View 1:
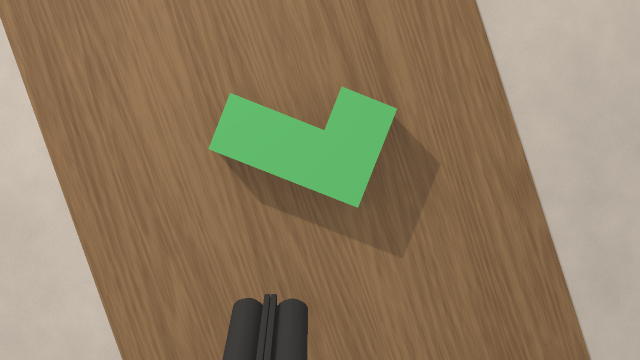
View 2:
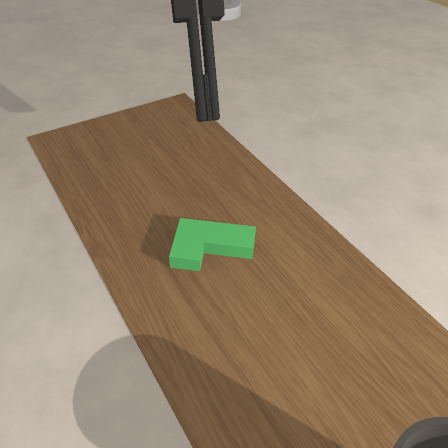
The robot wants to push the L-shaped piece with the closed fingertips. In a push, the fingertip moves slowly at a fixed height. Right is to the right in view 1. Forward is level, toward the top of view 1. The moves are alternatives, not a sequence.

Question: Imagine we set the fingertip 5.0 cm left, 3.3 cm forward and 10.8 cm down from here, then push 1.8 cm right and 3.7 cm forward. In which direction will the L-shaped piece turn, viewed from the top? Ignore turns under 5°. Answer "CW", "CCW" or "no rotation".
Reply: CW

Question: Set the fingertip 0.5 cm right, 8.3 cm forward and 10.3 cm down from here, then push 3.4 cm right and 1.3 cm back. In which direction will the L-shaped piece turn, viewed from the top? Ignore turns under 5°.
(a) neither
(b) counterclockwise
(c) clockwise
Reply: c

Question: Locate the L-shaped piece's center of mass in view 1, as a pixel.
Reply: [309, 144]

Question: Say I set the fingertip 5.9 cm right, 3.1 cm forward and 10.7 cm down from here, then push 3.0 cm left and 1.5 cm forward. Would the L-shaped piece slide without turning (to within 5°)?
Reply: Yes.

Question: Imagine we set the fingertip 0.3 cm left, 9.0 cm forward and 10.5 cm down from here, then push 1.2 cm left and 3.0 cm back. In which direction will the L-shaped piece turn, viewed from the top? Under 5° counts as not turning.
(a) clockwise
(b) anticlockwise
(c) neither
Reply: b

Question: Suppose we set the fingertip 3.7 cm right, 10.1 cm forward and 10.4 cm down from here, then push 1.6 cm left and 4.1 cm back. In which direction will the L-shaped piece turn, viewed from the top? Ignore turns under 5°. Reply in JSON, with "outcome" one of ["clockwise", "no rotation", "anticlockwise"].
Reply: {"outcome": "clockwise"}

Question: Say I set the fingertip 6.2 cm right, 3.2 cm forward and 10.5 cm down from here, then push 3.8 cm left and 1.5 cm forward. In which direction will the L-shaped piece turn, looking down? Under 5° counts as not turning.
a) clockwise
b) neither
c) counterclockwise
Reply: b

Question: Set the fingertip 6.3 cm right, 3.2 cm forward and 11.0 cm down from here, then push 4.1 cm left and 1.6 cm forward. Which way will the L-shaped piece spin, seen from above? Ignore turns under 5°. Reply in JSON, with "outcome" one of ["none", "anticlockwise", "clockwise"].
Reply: {"outcome": "none"}

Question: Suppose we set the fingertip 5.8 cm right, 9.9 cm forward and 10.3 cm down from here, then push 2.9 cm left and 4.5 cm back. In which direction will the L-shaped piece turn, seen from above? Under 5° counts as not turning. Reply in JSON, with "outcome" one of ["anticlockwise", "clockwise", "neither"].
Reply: {"outcome": "clockwise"}

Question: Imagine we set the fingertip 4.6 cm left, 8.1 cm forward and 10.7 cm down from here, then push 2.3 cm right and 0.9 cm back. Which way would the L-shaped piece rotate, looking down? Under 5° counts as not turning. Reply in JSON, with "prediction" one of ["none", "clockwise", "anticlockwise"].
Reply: {"prediction": "none"}
